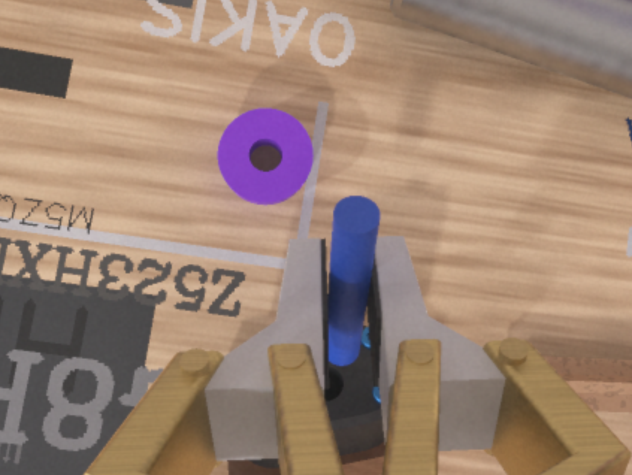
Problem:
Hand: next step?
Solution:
Tilt the held cylinder's rear end 2.9° to the left, pivoting on its tip. Move the held cylinder 3.8 mm to the left and 3.8 mm nearer to the camera. Then guide it straight in.
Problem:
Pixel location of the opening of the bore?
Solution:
(325, 383)
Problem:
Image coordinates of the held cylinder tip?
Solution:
(341, 348)
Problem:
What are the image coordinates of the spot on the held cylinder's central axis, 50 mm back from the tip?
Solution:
(356, 216)
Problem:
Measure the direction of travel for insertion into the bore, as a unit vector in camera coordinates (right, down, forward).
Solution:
[-0.02, 0.62, 0.78]
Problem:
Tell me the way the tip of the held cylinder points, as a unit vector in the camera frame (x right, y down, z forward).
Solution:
[-0.07, 0.65, 0.76]
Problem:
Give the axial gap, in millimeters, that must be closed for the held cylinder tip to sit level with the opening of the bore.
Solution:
10.3 mm
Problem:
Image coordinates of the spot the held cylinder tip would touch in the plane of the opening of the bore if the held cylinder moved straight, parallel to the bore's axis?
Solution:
(341, 367)
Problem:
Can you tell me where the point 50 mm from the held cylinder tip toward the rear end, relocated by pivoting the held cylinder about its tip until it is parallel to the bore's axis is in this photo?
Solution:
(342, 224)
